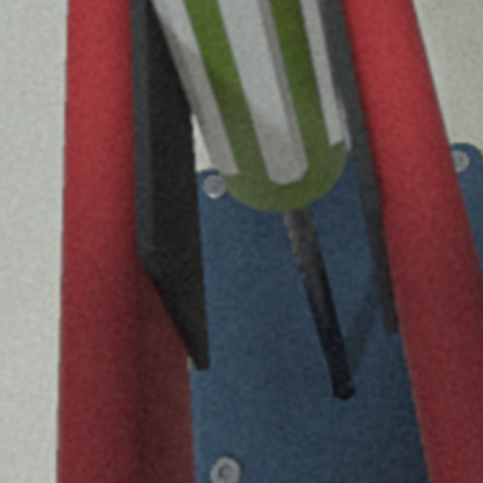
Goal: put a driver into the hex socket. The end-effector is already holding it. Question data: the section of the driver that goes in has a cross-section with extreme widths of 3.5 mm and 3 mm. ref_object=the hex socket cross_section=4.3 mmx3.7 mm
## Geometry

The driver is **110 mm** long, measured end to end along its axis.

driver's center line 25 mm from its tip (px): (322, 307)
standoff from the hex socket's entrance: 1.3 mm
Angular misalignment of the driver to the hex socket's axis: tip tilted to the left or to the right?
right
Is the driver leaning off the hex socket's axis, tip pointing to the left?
no
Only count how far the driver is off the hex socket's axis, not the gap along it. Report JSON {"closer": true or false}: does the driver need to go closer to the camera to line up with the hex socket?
{"closer": true}
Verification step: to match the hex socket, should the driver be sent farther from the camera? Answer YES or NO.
NO
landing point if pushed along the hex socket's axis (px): (341, 380)
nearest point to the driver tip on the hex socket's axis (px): (343, 384)
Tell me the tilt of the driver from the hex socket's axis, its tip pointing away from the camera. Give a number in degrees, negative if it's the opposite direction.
0
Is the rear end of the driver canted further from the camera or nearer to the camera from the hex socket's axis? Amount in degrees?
0 deg
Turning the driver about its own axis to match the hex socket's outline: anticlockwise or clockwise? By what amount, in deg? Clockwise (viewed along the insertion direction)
2 deg clockwise
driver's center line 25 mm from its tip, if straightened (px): (336, 306)
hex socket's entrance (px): (343, 388)
